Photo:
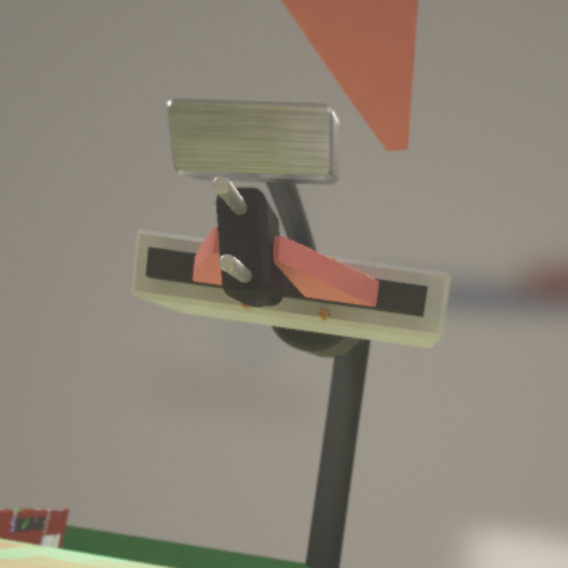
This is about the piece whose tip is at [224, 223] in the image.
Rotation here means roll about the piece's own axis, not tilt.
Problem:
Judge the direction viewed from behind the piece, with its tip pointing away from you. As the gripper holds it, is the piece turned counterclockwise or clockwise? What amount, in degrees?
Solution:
10 degrees clockwise

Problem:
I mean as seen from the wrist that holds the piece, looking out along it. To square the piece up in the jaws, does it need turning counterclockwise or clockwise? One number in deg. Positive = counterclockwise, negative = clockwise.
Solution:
10
